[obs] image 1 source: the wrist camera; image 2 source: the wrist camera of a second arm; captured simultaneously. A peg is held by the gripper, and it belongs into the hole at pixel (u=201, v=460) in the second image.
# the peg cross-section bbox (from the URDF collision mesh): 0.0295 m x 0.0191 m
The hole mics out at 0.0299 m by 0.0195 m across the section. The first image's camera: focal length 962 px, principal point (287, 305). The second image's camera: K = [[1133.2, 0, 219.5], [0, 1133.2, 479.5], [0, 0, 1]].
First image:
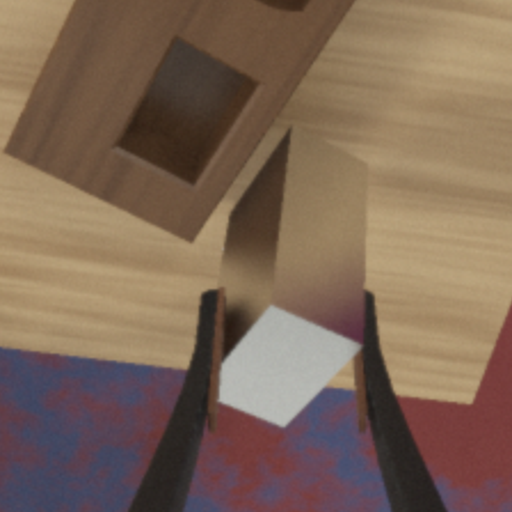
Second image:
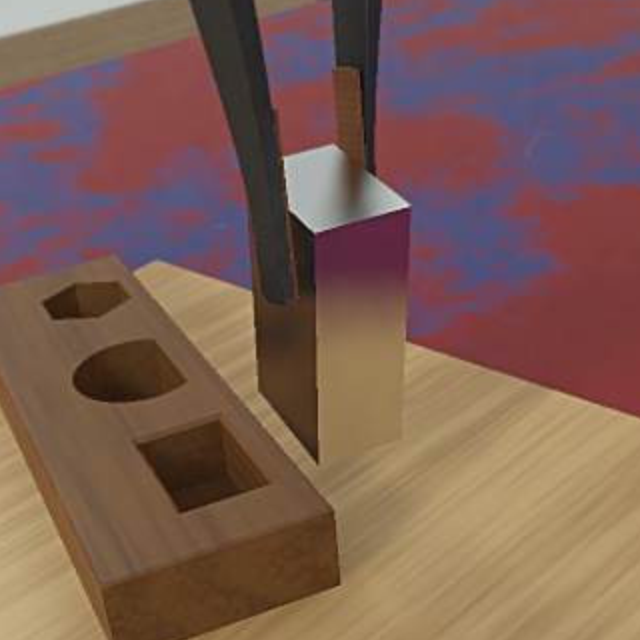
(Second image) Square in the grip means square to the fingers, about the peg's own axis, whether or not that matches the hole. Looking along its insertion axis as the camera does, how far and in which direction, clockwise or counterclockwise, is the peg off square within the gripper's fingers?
It's 29° clockwise off square in the fingers.

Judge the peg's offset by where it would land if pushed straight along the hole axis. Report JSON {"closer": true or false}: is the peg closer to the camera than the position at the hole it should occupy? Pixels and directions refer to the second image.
{"closer": false}

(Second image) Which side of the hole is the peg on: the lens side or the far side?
the far side

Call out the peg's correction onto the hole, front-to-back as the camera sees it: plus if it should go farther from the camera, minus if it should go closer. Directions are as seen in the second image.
-8.2 mm

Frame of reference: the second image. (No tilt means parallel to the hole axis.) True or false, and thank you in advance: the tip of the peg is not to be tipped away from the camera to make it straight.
True

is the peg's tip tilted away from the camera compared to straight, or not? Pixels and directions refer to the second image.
yes

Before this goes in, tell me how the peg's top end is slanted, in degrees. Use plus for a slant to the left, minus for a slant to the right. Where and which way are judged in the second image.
-3°

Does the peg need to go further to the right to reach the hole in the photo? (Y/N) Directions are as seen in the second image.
N

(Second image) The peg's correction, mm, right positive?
-27.8 mm

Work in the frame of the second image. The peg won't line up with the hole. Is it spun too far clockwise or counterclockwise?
It's spun 2° too far counterclockwise.

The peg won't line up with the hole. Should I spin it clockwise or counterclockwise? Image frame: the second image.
Spin it 2° clockwise.

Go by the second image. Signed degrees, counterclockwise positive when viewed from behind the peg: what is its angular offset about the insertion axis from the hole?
+2
